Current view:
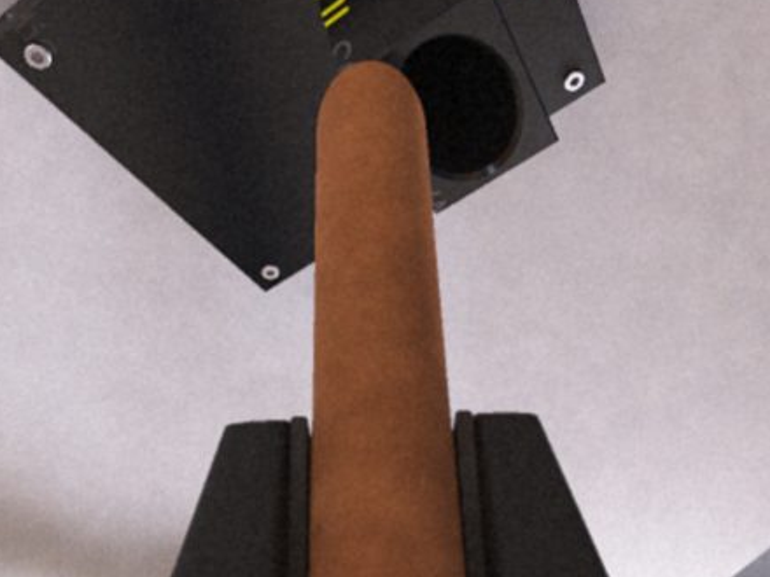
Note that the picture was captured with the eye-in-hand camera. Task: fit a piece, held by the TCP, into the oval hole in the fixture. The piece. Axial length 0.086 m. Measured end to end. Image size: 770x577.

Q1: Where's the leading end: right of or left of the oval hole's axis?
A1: left

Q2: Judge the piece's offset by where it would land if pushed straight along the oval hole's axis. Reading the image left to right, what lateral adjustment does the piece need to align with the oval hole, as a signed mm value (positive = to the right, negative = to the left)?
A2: +13 mm

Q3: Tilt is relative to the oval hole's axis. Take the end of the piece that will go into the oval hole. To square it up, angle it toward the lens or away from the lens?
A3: Toward the lens

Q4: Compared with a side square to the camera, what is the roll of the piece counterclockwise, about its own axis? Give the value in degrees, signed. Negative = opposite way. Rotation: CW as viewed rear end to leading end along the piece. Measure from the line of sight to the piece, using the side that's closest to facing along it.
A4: 0

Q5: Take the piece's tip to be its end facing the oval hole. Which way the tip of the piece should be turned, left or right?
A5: It should be turned to the left.

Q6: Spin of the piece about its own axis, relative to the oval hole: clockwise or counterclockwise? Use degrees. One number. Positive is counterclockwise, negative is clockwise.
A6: -29

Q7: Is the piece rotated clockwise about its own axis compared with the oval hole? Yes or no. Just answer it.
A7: yes

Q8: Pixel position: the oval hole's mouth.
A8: (458,114)

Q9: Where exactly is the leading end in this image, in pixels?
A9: (371,138)

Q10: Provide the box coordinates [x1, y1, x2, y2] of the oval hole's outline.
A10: [396, 39, 518, 177]

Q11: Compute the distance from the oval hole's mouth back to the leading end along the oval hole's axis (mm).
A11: 3 mm

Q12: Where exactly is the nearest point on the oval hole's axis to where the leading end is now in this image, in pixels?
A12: (463,125)

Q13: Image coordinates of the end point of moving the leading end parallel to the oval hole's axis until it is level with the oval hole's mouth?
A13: (368,127)

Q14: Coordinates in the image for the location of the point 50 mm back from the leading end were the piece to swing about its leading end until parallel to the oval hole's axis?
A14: (460,430)
